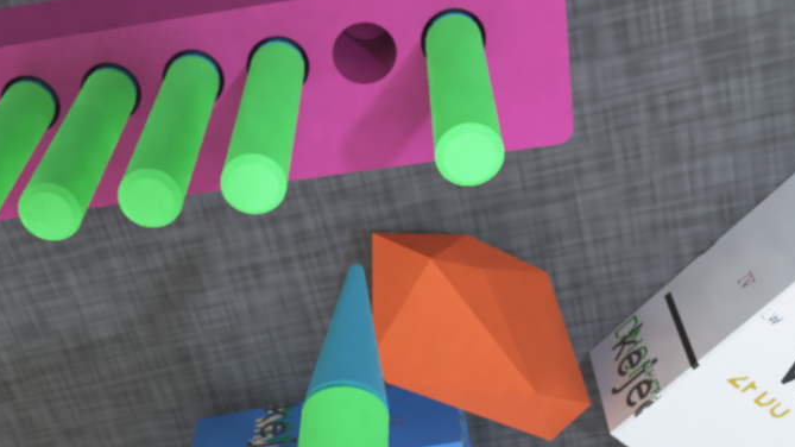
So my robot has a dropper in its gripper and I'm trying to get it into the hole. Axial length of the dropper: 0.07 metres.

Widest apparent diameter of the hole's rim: 65 px
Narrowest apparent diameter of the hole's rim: 62 px

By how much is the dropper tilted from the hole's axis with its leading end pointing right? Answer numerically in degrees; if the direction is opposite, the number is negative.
1

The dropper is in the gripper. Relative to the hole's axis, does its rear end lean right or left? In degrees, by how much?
Left, 1°
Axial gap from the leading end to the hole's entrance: 71.6 mm

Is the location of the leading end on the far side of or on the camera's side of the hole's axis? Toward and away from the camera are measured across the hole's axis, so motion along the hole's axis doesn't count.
Far side
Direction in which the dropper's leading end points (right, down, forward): [0.11, -0.67, 0.73]
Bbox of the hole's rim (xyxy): [332, 22, 396, 84]
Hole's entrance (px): [364, 53]
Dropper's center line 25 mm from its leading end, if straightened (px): [351, 390]
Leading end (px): [356, 270]

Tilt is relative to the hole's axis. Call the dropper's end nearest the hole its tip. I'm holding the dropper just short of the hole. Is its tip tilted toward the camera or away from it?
Toward the camera.
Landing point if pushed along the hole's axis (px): [364, 60]
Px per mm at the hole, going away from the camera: 5.8
